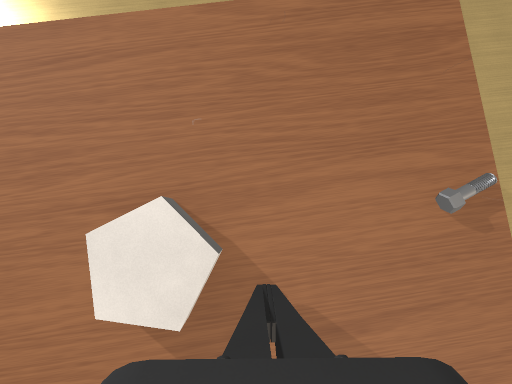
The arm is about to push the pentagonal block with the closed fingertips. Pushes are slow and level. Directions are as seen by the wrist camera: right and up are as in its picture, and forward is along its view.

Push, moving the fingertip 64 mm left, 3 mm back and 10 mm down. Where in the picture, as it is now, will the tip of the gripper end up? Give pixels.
[150, 312]

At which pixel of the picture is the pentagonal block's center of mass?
[155, 262]

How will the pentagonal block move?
It slides, and turns clockwise by about 35° (seen from above).
